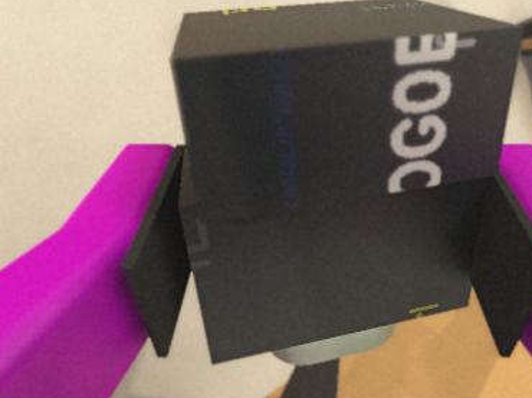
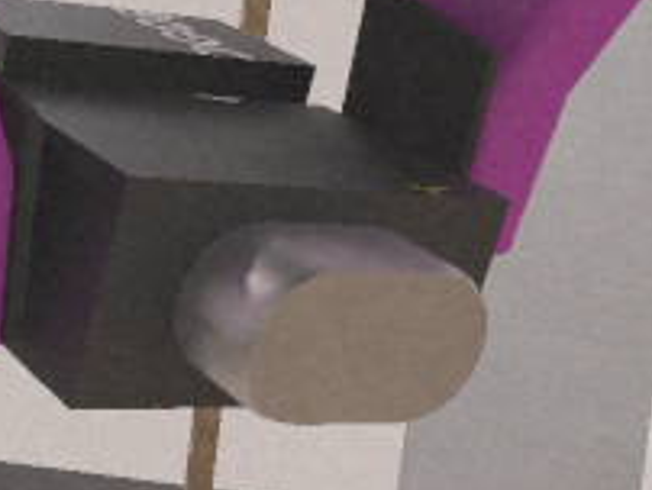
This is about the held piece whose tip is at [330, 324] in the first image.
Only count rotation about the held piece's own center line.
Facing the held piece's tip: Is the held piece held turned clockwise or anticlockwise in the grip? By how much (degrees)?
clockwise, 13°
